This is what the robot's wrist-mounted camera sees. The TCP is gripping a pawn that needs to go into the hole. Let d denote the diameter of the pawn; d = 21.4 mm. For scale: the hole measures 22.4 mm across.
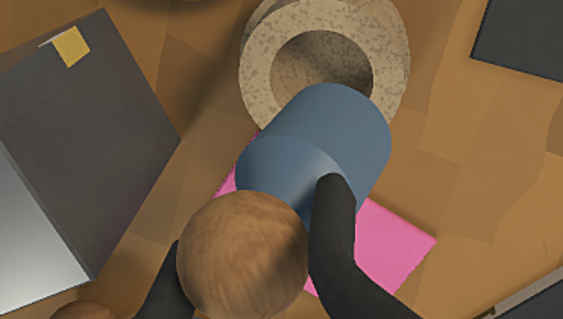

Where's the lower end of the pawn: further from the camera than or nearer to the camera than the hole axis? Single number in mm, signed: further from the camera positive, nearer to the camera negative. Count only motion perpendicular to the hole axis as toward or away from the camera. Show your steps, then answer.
Leading end at [337, 133], hole at [321, 80]
Gap along the axis ≈ 23.2 mm
Pushed straight in, it lands at [342, 92]
Its miss has a component of 8.0 px further from the camera
Scale that way ≈ 4.38 px/mm
Offset = 8.0 / 4.38 = 1.8 mm
=> 1.8
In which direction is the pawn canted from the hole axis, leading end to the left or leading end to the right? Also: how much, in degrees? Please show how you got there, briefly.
Leading end at [337, 133]
30 mm back along its center line: [267, 227]
If it were straight, that would be at [328, 213]
The difference has a component of 59.3 px to the left
At about 6.69 px/mm, that's 59.3 / 6.69 = 8.9 mm
Its back end leans asin(8.9 / 30) = 17° that way, so its leading end points to the right
=> 17° right
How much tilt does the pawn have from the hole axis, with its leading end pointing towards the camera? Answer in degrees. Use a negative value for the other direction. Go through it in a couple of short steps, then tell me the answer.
Leading end at [337, 133]
30 mm back along its center line: [267, 227]
If it were straight, that would be at [328, 213]
The difference has a component of 29.8 px further from the camera
At about 5.81 px/mm, that's 29.8 / 5.81 = 5.1 mm
Its back end leans asin(5.1 / 30) = 10° that way, so its leading end points nearer to the camera
=> 10
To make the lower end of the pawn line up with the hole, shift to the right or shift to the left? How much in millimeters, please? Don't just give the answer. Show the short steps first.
Leading end at [337, 133], hole at [321, 80]
Gap along the axis ≈ 23.2 mm
Pushed straight in, it lands at [342, 92]
Its miss has a component of 22.5 px to the right
Scale that way ≈ 4.64 px/mm
Offset = 22.5 / 4.64 = 4.8 mm
=> 4.8 mm left
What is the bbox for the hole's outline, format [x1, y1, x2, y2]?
[270, 30, 373, 128]
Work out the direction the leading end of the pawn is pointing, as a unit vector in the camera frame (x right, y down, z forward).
[0.32, -0.47, 0.82]
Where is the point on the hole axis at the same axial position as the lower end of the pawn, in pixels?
[313, 120]
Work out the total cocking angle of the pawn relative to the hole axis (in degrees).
20
